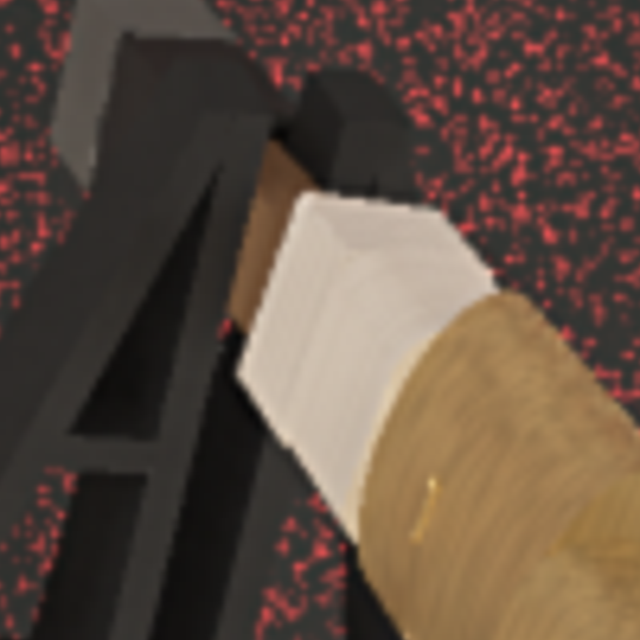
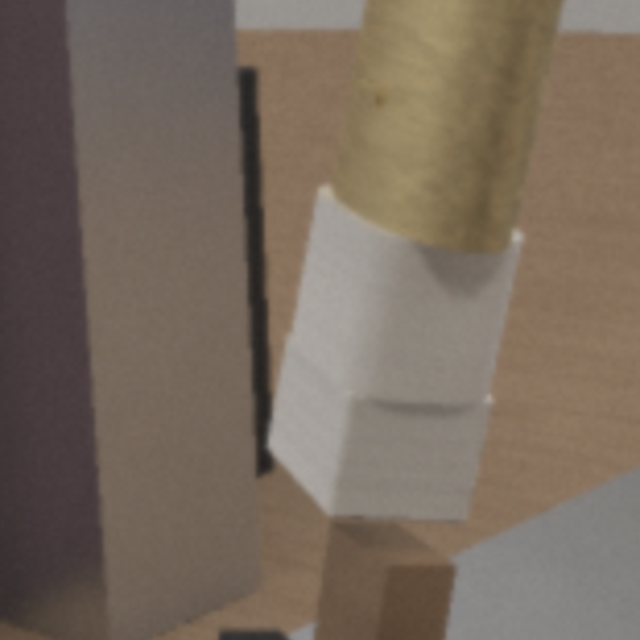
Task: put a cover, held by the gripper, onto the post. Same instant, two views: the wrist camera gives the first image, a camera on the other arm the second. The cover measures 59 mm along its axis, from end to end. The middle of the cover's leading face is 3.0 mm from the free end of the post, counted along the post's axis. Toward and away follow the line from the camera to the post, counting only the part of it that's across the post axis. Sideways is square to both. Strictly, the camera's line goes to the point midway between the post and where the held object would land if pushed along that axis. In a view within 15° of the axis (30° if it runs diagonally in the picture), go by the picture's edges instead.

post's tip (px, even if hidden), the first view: [329, 317]
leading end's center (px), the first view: [337, 293]
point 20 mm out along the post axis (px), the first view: [452, 465]
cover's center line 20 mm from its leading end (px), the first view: [462, 465]
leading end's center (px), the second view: [361, 485]
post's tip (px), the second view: [392, 543]
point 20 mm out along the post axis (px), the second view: [439, 235]
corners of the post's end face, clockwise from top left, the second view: [330, 522], [396, 522], [457, 565], [387, 565]
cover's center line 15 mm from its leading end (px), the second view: [406, 262]
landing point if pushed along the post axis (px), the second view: [355, 528]
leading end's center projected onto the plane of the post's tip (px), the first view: [320, 273]
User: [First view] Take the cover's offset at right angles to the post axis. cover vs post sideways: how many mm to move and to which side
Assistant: 1 mm, right
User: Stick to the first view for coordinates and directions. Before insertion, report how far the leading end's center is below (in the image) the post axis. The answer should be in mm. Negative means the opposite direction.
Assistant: -3
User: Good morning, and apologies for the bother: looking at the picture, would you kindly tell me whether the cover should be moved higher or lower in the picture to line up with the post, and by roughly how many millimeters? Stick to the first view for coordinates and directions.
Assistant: Lower, by 3 mm
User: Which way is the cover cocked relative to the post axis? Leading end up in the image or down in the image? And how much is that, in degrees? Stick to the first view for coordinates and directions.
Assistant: 4° up
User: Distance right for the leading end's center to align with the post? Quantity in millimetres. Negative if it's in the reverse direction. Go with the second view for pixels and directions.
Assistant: 2
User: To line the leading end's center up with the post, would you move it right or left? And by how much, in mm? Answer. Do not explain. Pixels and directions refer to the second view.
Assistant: 2 mm right
